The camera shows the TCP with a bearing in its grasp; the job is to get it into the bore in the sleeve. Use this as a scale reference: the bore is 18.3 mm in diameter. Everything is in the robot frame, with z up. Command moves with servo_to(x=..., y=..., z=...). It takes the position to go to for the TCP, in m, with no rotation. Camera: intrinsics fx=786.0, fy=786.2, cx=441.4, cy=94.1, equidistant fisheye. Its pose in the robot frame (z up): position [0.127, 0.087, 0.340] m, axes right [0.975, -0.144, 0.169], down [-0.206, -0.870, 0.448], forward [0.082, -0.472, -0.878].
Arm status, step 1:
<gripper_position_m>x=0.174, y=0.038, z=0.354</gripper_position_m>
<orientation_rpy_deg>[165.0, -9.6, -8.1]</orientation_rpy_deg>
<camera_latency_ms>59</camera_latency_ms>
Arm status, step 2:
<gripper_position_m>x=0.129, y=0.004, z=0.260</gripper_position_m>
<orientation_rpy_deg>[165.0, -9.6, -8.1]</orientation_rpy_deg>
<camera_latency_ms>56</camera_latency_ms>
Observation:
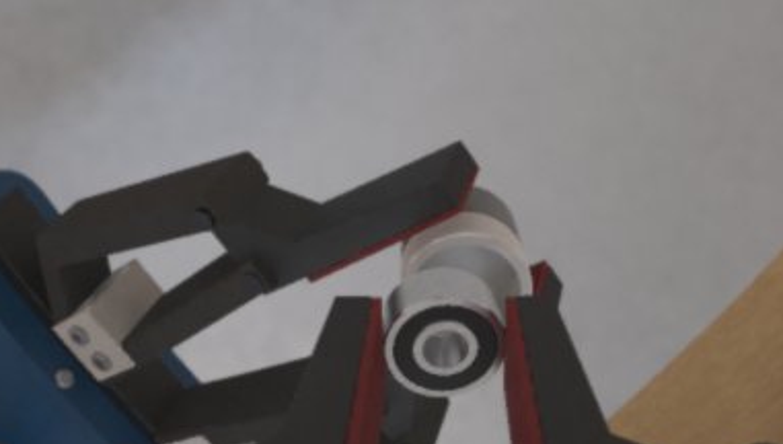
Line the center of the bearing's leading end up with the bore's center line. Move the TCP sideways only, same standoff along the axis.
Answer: servo_to(x=0.133, y=0.002, z=0.261)

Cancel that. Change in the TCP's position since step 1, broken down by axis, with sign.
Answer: x=-0.045, y=-0.034, z=-0.094
